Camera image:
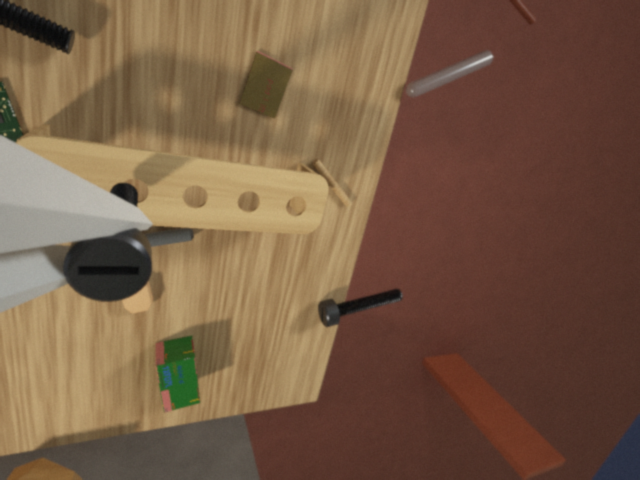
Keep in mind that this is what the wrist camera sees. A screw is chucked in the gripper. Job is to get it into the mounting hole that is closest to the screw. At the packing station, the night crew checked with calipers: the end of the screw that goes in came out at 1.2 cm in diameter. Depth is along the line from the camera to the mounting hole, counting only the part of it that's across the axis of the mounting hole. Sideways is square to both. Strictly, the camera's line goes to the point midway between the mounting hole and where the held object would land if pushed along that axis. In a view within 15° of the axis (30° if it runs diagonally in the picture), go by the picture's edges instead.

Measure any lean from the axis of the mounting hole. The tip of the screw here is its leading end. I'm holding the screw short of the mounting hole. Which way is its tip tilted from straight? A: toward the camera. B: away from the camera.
B

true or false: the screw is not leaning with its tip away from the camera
false

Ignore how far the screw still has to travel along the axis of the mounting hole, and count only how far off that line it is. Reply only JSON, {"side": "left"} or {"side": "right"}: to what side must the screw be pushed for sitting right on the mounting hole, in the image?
{"side": "right"}
